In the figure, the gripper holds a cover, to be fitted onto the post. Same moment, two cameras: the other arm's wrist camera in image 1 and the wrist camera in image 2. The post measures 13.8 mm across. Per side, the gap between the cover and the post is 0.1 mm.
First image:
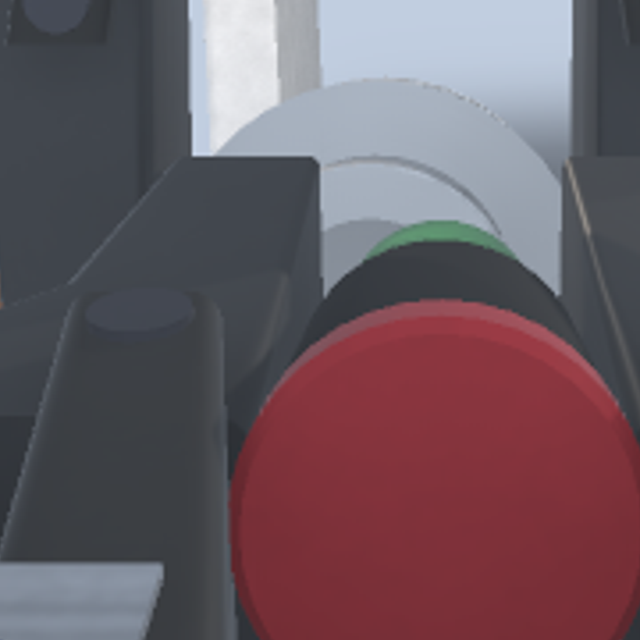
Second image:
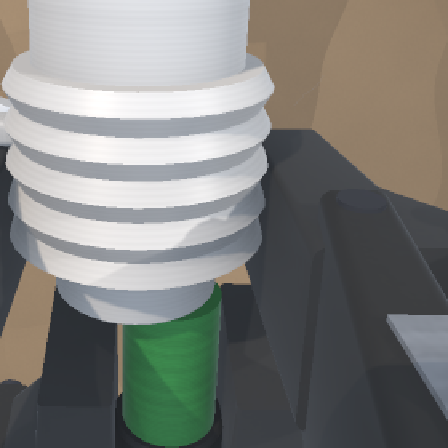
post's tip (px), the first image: (441, 315)
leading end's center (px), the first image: (370, 314)
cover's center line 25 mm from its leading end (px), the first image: (384, 264)
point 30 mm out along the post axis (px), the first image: (441, 255)
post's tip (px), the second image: (172, 290)
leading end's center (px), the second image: (135, 277)
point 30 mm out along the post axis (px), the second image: (178, 84)
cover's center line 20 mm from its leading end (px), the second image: (136, 143)
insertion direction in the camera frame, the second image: [-0.01, 0.96, 0.29]
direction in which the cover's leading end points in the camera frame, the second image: [-0.01, 0.96, 0.28]
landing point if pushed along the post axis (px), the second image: (135, 289)
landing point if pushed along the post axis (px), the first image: (369, 318)
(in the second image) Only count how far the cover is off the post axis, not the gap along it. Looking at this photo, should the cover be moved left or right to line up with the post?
It should be moved right.
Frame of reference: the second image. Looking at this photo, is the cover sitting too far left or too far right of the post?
It's sitting too far left.
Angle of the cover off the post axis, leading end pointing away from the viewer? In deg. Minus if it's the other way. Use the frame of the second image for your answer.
-0.2
